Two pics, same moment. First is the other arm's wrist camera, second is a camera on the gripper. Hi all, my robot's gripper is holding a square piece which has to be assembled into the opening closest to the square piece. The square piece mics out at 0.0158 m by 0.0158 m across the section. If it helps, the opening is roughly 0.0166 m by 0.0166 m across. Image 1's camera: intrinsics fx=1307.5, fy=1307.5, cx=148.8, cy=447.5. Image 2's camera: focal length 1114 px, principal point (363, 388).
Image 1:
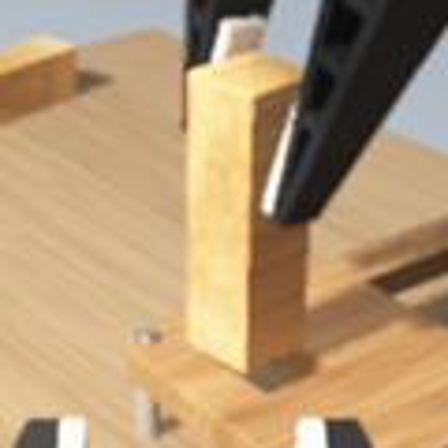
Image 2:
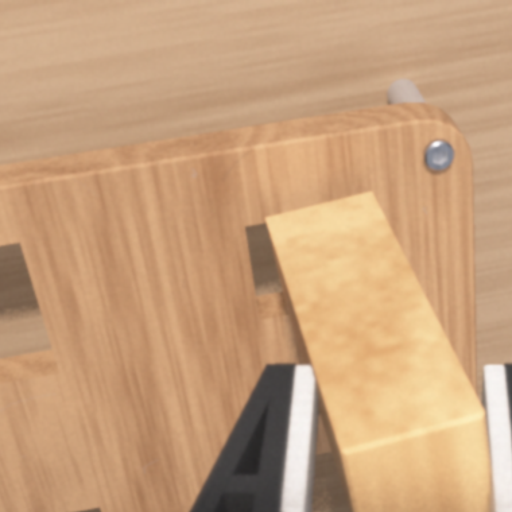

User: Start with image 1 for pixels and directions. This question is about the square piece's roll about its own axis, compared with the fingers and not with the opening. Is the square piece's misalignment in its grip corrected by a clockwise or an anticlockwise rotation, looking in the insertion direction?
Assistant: Clockwise
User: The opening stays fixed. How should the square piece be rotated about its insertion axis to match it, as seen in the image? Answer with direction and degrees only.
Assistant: clockwise 5 degrees
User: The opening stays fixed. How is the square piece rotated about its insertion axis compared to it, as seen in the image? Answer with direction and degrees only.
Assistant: counterclockwise 5 degrees
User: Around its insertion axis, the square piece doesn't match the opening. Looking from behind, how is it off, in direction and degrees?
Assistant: Counter-clockwise by 5°
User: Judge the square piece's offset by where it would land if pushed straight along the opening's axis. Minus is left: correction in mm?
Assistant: 5.2 mm
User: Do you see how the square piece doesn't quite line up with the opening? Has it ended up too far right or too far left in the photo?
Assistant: It's ended up too far left.
